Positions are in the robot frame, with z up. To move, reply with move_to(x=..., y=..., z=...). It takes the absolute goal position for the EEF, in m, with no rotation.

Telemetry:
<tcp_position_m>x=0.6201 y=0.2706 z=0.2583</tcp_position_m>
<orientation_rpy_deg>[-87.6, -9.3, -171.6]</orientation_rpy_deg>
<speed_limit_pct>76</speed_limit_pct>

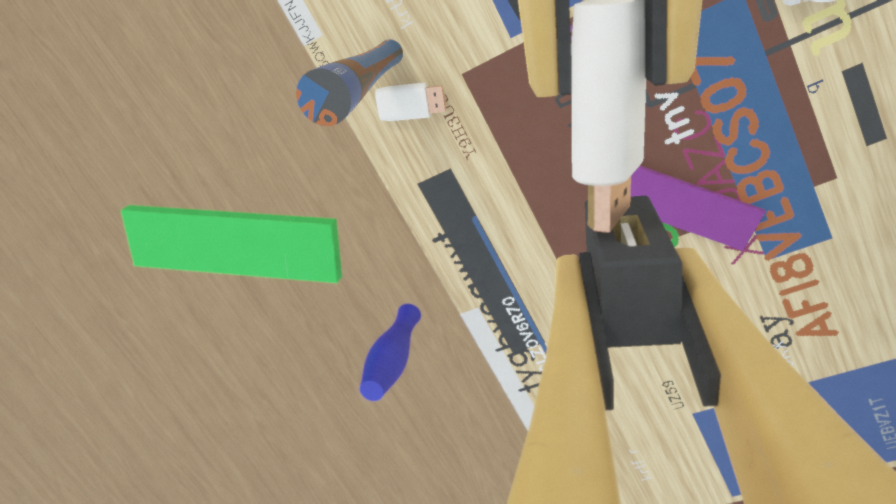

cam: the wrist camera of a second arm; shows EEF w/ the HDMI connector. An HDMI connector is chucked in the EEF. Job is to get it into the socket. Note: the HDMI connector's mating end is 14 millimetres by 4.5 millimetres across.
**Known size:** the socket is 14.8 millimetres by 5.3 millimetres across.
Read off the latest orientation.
[-87.6, -9.3, -171.6]
